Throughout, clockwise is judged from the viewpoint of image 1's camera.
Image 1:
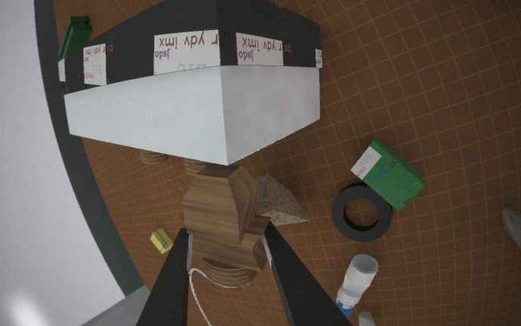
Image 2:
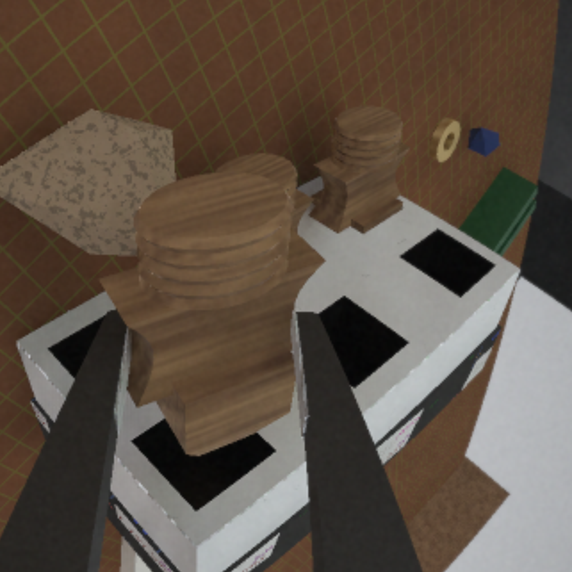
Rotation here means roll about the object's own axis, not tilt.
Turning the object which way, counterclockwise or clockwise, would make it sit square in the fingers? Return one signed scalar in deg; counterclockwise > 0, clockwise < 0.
27.7
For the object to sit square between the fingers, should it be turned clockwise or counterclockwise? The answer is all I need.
counterclockwise
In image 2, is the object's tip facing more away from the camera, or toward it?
away
